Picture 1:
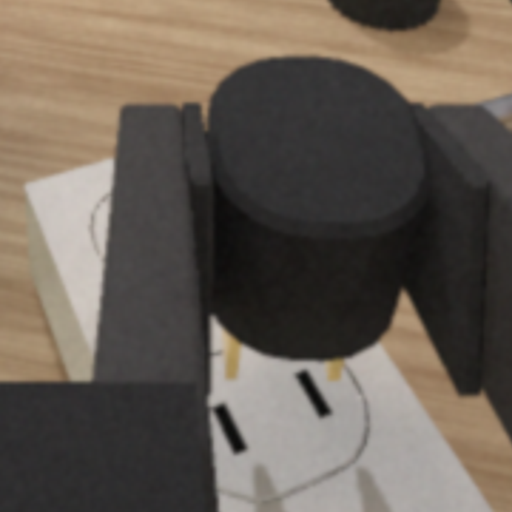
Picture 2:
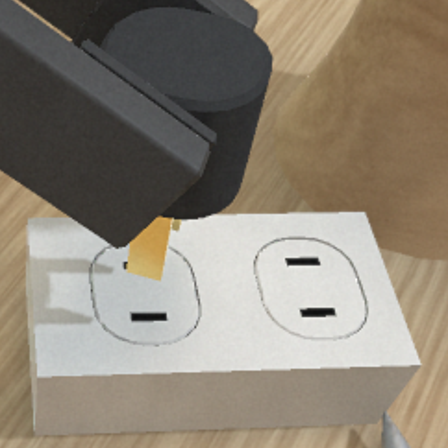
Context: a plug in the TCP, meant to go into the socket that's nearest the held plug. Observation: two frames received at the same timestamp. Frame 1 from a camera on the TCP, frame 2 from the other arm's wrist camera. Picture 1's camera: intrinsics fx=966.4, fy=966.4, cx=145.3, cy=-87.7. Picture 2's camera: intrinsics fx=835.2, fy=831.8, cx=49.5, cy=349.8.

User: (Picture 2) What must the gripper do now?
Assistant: Roll the plug 23.1 degrees counterclockwise, as seen from its top. Then push it straight in.
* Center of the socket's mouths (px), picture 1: x=272, y=410
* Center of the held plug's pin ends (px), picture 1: x=279, y=357
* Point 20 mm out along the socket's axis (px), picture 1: x=287, y=318
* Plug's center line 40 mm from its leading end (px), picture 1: x=315, y=141
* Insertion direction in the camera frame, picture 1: [-0.02, 0.84, 0.54]
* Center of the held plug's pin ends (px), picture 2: x=153, y=249
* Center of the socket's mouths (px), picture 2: x=144, y=290
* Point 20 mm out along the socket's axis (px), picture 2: x=159, y=219
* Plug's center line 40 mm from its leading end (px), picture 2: x=184, y=61
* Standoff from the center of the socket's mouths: 11.8 mm
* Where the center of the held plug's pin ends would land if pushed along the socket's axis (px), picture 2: x=145, y=289
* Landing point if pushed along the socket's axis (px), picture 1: x=270, y=409
